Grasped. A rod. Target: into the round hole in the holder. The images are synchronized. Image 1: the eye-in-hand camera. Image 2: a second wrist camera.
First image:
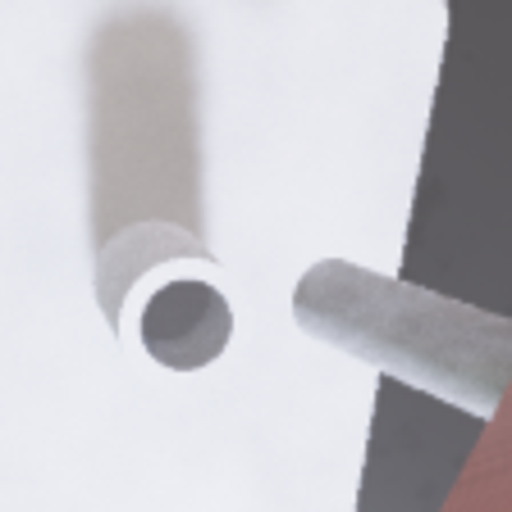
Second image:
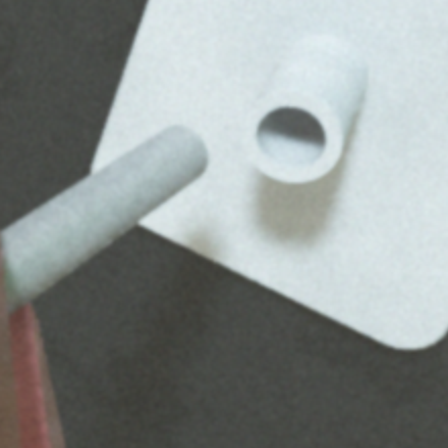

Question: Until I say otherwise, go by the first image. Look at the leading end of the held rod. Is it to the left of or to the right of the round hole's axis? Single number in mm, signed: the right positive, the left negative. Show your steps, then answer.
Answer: Tip at [325, 298], round hole at [186, 325]
Gap along the axis ≈ 9.1 mm
Pushed straight in, it lands at [310, 285]
Its miss has a component of 126.4 px to the right
Scale that way ≈ 6.02 px/mm
Offset = 126.4 / 6.02 = 21.0 mm
Answer: +21.0

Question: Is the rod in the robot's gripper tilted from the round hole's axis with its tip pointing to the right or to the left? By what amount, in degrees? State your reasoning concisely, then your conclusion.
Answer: Tip at [325, 298]
30 mm back along its center line: [434, 342]
If it were straight, that would be at [385, 347]
The difference has a component of 51.0 px to the right
At about 6.79 px/mm, that's 51.0 / 6.79 = 7.5 mm
Its back end leans asin(7.5 / 30) = 14° that way, so its tip points to the left
Answer: left, 14°

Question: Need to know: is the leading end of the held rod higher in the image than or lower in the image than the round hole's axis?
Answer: higher

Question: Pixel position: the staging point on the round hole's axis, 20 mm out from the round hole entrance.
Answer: [212, 358]

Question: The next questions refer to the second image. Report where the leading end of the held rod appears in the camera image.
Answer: [185, 151]

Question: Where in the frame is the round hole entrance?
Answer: [290, 138]

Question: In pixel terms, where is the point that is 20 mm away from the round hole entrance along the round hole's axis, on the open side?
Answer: [268, 181]

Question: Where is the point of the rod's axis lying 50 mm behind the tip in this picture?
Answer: [45, 245]

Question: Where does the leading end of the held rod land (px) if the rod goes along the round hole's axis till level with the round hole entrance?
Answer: [197, 133]

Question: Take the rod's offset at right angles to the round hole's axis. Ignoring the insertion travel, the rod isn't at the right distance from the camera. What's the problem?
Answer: It's too far from the camera.

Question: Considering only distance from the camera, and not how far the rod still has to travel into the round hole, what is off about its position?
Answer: It is too far from the camera

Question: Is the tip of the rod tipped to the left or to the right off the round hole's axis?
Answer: right
